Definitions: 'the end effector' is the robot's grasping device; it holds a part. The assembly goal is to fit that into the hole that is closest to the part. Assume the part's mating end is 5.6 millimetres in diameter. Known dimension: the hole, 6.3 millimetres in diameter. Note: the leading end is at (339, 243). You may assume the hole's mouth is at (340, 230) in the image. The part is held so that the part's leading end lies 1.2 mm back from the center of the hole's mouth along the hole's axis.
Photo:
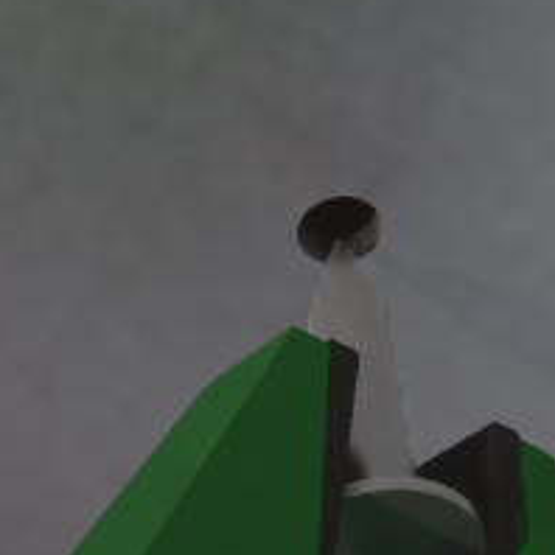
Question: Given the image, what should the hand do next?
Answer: It's lined up and straight, so push it straight in.
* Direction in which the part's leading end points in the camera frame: [-0.21, -0.50, 0.84]
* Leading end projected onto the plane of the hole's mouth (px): (337, 233)
